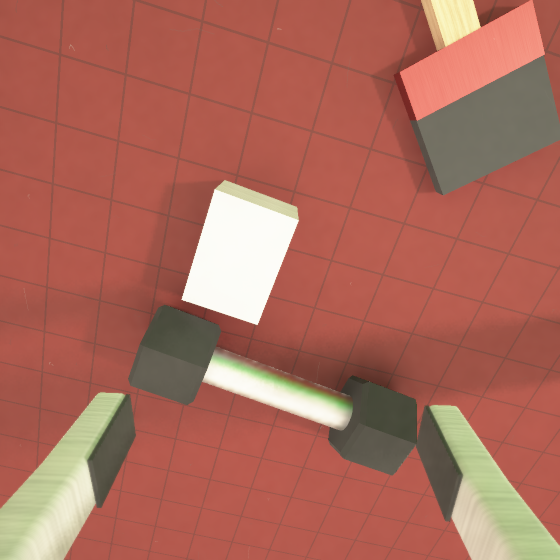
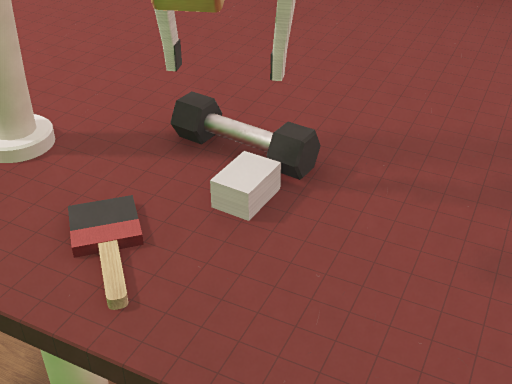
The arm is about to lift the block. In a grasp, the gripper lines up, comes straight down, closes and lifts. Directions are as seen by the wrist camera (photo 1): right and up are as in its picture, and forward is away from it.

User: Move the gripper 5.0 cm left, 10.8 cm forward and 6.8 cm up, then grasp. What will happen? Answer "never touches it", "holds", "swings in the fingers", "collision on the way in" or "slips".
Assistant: collision on the way in

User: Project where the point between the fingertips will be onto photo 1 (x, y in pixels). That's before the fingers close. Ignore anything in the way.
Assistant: (195, 244)

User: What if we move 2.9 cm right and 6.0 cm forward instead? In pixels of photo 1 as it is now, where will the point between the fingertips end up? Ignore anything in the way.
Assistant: (338, 375)

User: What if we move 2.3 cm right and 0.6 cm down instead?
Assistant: (345, 438)
